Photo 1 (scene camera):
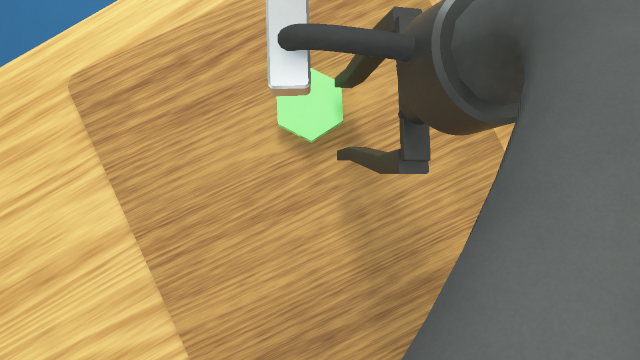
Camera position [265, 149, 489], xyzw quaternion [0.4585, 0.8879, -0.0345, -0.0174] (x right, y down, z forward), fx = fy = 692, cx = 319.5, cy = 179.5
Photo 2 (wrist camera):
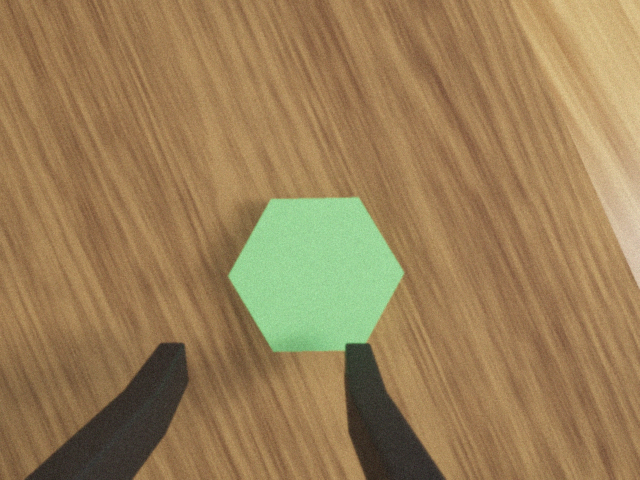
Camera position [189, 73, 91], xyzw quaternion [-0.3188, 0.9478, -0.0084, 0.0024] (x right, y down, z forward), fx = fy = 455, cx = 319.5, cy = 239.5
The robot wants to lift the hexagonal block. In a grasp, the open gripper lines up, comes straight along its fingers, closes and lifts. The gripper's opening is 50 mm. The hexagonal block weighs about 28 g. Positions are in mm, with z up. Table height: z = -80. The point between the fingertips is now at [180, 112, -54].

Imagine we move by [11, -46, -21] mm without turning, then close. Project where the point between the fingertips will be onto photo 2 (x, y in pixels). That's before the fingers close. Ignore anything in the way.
[324, 228]

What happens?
A finger hits the hexagonal block on the way in.

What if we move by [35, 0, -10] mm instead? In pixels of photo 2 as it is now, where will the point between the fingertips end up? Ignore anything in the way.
[186, 293]

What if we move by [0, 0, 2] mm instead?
[265, 365]
